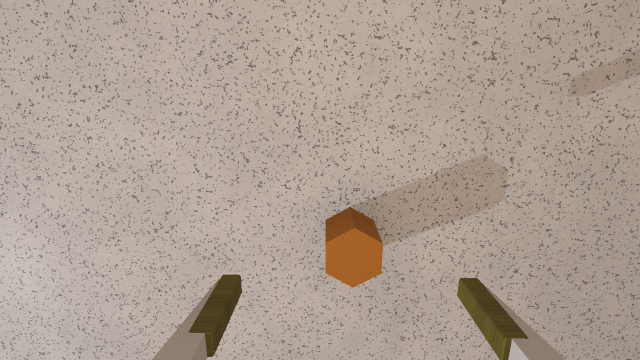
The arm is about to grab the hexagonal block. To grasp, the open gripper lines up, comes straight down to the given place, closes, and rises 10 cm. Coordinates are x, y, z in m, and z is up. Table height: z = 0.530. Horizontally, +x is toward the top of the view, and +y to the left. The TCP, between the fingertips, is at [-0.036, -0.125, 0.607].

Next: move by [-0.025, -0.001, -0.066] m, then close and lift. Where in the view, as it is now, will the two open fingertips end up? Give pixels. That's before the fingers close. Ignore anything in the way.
[272, 261] and [413, 262]

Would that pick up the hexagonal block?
No
